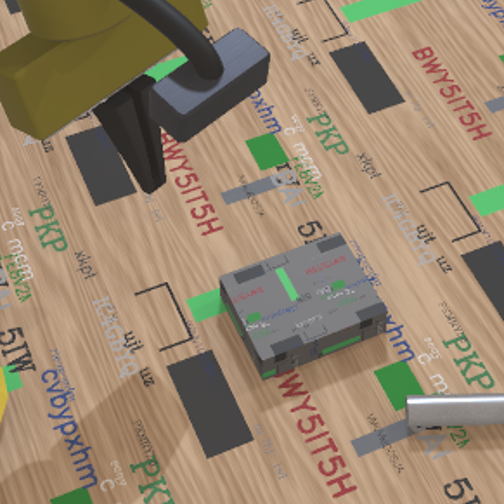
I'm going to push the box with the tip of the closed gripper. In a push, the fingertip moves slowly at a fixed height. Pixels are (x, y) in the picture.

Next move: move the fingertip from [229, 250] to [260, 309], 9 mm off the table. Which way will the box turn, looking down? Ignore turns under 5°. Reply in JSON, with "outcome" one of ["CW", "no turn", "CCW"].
{"outcome": "CCW"}
